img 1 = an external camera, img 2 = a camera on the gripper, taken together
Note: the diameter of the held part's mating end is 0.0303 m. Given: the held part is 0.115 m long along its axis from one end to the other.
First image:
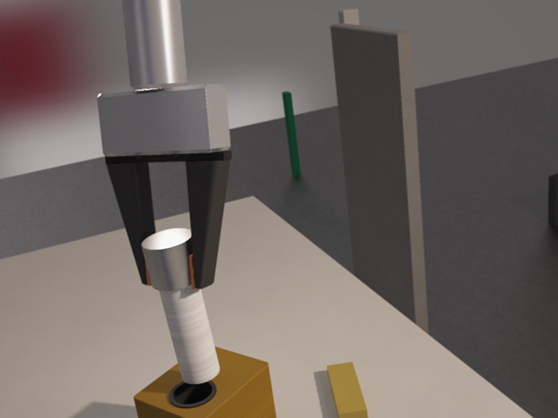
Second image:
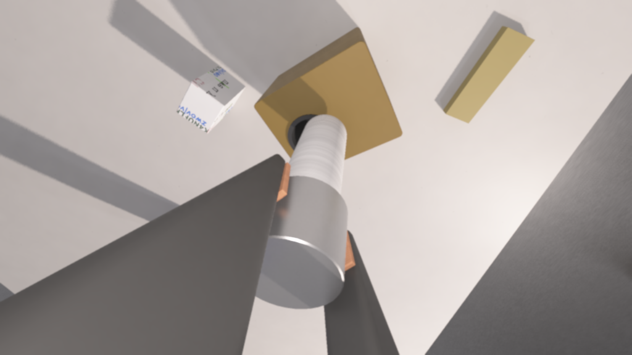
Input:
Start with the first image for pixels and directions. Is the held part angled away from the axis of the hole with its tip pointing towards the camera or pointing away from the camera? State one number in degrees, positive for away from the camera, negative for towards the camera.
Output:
-2

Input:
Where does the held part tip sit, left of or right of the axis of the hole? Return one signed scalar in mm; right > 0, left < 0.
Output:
+9.0

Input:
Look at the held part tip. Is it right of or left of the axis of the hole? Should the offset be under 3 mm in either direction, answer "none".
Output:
Right

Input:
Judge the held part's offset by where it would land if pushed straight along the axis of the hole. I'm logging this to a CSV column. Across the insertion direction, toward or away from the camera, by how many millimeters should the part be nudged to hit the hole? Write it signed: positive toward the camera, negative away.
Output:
9.5

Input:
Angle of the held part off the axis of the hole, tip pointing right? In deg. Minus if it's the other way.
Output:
+3

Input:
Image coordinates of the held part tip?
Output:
(200, 372)

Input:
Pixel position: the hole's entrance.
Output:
(192, 392)

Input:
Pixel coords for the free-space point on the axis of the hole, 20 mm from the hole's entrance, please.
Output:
(188, 370)

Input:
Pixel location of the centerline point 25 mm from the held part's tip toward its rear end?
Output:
(193, 345)

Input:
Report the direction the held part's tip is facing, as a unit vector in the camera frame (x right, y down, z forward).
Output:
[0.18, 0.93, 0.33]

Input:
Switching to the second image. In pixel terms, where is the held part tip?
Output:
(325, 135)

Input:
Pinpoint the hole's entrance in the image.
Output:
(311, 138)

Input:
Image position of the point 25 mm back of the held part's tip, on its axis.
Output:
(320, 151)

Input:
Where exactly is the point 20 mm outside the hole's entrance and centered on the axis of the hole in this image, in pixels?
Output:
(308, 151)

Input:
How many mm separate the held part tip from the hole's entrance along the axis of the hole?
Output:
9.3 mm

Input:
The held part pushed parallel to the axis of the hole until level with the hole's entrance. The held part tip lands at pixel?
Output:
(326, 129)

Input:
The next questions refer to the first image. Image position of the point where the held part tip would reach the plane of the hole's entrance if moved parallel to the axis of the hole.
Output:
(202, 382)

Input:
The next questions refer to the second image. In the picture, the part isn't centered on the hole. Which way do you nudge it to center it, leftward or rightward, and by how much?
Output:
Leftward, 9.2 mm

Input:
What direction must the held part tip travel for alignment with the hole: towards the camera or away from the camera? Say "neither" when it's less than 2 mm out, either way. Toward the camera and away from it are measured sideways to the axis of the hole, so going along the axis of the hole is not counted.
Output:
Away

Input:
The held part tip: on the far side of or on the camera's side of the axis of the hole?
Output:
Camera's side

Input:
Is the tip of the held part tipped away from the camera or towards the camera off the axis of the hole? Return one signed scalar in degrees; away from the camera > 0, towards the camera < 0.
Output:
+2
